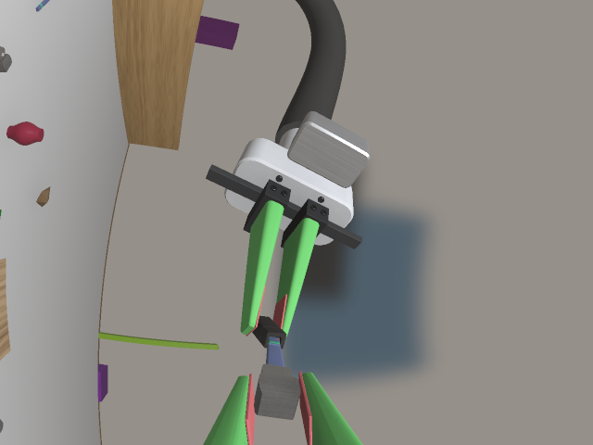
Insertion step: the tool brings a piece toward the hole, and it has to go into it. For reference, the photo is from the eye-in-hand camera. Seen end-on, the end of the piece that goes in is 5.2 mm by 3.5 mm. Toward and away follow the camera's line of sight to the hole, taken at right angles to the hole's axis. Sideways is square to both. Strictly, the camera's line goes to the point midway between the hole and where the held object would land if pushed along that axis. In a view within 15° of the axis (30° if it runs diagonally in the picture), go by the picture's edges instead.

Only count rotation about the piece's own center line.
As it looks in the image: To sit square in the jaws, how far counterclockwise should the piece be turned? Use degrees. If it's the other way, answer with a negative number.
+14
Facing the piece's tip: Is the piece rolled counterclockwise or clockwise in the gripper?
counterclockwise
